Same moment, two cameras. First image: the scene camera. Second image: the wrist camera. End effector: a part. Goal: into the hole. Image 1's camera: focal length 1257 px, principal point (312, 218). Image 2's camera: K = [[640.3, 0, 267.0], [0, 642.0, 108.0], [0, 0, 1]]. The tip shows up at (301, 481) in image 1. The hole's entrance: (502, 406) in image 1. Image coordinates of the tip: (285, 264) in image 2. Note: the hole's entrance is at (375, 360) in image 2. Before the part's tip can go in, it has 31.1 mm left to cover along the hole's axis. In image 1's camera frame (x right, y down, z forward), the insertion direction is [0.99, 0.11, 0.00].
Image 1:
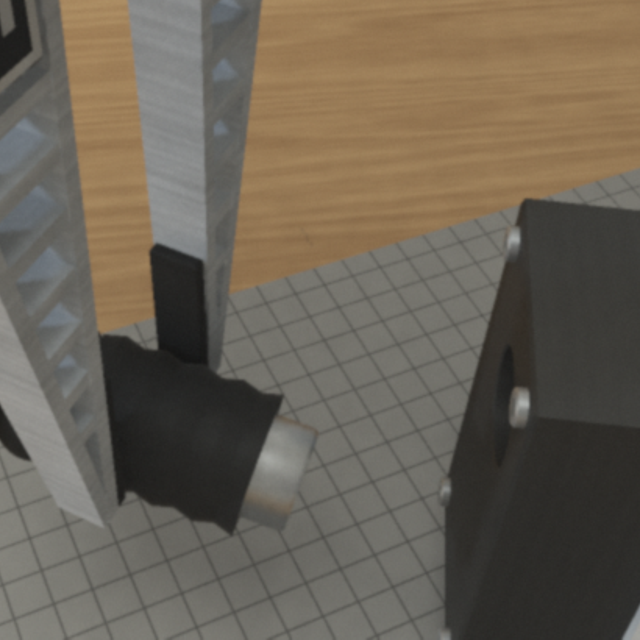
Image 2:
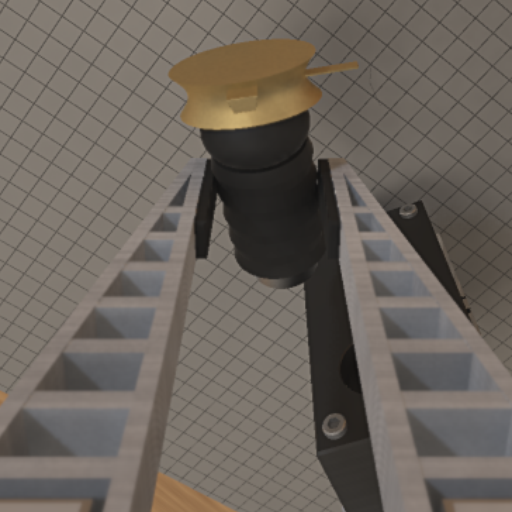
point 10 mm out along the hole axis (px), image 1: (440, 399)
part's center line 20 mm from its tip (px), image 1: (184, 437)
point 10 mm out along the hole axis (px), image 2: (363, 333)
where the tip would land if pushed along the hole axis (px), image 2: (326, 351)
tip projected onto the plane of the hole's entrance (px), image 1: (495, 502)
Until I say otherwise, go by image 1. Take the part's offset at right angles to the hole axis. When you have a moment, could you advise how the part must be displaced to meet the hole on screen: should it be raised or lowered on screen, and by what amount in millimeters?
Raised, 15.3 mm
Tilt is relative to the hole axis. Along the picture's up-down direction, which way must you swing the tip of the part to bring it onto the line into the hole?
Upward
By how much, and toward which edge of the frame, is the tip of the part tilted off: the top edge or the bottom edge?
14° toward the bottom edge
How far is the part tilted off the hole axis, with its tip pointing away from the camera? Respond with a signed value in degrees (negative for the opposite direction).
-1
